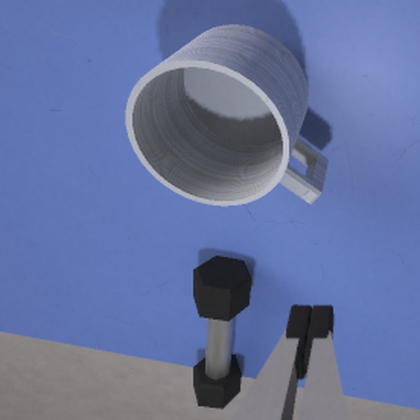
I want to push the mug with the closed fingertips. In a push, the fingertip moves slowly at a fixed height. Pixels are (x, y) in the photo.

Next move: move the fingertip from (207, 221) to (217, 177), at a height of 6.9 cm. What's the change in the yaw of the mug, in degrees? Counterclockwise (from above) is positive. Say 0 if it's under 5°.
0
